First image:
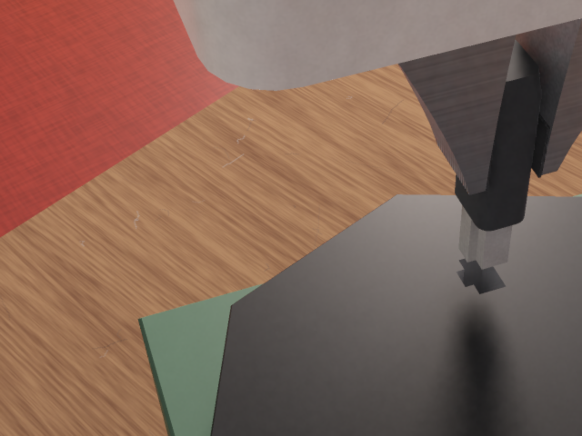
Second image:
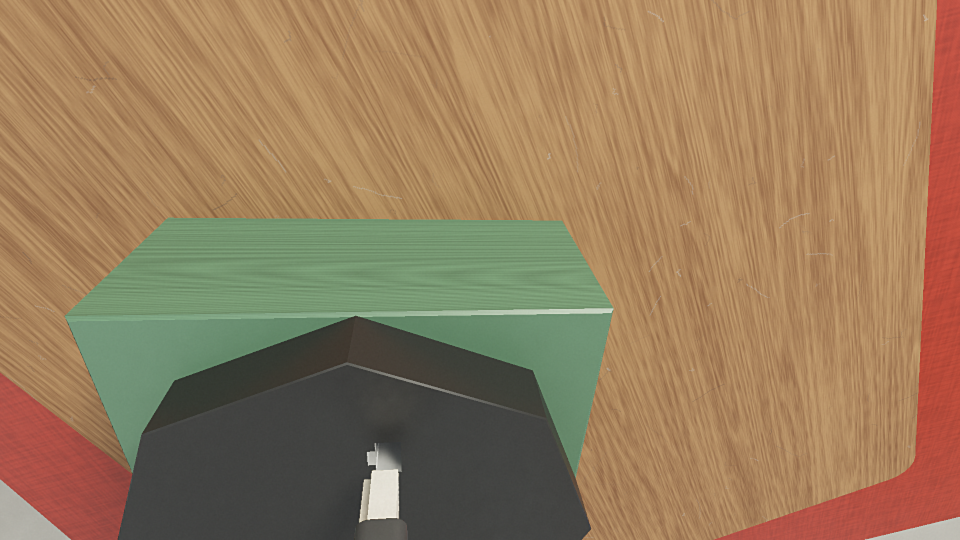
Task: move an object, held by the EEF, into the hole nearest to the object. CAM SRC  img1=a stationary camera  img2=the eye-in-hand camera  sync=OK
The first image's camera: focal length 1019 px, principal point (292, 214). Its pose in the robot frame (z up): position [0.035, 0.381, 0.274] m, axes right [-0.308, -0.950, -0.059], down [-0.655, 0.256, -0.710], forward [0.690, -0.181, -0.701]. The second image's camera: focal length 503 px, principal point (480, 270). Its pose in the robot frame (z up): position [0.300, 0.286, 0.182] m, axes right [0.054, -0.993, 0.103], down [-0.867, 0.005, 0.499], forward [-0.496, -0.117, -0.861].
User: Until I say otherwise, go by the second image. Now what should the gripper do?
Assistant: It's lined up and straight, so push it straight in.
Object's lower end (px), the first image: (483, 249)
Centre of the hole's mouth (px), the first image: (482, 273)
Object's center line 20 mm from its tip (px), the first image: (490, 189)
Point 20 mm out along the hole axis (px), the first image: (488, 215)
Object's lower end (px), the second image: (386, 484)
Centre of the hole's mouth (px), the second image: (388, 457)
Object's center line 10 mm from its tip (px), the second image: (383, 519)
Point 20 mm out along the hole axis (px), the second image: (384, 525)
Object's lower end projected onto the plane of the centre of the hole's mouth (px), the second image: (387, 457)
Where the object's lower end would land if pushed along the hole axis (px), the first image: (481, 273)

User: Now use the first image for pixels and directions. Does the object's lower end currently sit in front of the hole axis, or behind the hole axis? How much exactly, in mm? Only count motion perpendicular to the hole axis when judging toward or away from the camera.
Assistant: 0 mm
